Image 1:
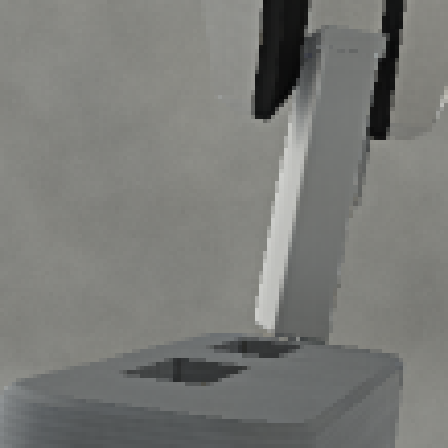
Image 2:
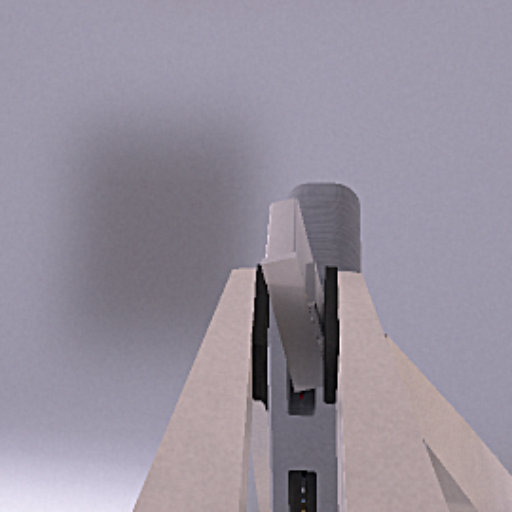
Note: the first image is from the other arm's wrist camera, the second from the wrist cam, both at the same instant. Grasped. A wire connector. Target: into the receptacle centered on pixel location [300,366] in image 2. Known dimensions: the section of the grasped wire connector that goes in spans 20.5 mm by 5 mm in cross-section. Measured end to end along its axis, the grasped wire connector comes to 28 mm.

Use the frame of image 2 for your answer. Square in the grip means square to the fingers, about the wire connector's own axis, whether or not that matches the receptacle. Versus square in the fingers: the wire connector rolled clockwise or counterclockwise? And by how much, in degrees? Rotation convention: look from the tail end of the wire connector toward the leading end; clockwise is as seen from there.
counterclockwise, 15°

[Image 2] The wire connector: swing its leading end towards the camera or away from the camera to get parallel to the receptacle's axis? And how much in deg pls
towards, 1°

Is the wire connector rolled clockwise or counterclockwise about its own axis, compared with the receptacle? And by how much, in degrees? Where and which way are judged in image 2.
counterclockwise, 13°

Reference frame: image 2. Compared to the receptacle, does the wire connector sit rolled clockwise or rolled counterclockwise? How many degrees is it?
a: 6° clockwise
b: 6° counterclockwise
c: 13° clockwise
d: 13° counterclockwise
d

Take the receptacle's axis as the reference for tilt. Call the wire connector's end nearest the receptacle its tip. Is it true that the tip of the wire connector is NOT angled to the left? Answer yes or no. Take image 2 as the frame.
no

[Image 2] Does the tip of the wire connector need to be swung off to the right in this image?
Yes.

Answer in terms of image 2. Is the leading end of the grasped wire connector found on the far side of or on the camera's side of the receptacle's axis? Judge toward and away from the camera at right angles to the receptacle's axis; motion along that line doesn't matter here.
camera's side

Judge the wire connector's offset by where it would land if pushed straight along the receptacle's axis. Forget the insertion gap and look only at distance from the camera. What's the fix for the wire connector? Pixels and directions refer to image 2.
Move it away from the camera.
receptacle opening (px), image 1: (257, 347)
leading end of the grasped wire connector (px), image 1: (288, 332)
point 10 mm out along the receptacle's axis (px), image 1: (272, 225)
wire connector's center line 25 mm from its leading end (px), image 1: (336, 66)
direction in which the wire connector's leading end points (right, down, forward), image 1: [-0.18, 0.98, 0.03]
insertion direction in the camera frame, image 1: [-0.12, 0.99, 0.03]
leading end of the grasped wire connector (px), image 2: (297, 251)
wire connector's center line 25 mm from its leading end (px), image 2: (295, 317)
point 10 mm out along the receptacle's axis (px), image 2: (297, 396)
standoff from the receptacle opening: 0.3 mm
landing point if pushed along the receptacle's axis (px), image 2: (297, 251)
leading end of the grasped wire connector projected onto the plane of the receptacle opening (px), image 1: (288, 335)

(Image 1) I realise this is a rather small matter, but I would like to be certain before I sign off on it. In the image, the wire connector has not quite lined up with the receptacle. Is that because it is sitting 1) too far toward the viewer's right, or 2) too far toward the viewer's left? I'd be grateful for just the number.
1

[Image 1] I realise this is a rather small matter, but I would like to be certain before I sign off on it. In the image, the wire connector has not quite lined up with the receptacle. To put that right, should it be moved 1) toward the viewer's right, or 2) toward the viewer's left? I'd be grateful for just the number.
2
